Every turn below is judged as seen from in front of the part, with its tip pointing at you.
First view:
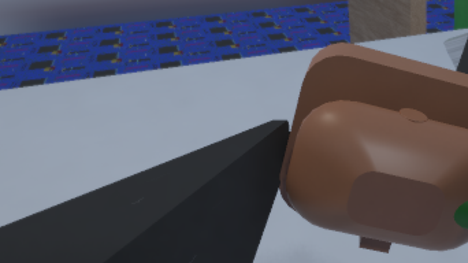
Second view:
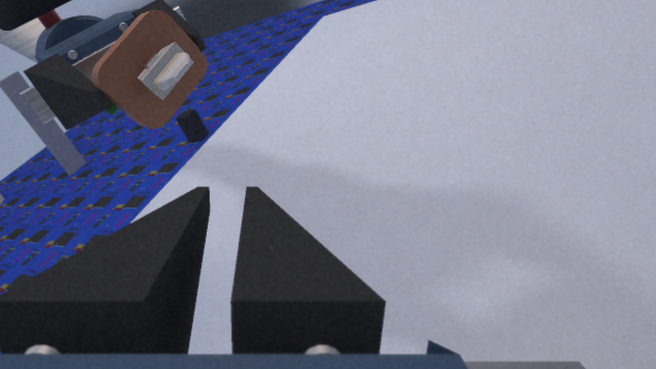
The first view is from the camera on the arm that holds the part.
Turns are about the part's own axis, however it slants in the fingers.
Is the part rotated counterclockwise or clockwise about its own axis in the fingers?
Counterclockwise
